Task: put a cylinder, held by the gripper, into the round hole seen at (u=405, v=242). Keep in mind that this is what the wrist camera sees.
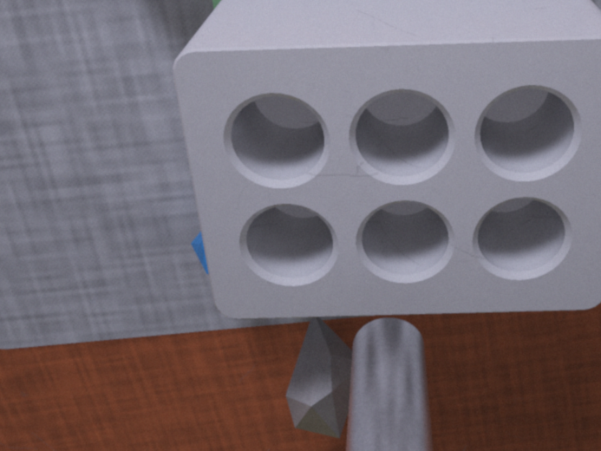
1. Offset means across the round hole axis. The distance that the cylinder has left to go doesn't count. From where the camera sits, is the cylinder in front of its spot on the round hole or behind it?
behind
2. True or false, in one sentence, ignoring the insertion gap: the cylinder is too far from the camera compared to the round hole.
True, it is too far from the camera.
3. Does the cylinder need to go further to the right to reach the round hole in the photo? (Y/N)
Y
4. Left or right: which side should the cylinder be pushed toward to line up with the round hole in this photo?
right
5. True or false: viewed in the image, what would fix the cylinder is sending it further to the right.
True
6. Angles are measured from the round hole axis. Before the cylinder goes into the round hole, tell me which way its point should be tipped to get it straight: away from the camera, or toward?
Toward
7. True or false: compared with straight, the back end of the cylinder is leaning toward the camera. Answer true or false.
true
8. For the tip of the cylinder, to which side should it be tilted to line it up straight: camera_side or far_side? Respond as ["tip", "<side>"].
["tip", "camera_side"]
